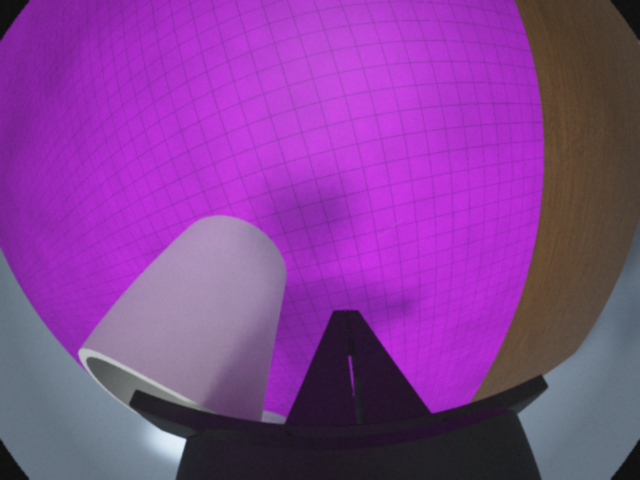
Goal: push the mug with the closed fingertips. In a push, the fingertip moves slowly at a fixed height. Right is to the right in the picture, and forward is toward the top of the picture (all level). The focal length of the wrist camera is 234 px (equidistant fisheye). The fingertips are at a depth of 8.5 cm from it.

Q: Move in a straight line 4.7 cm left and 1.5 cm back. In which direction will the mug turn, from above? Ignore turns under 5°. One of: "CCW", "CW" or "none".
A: none

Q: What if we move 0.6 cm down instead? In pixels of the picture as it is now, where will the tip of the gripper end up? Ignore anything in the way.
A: (343, 304)

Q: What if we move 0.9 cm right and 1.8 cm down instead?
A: (362, 283)

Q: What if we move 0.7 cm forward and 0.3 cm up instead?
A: (346, 306)

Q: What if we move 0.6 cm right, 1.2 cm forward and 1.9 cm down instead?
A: (358, 260)
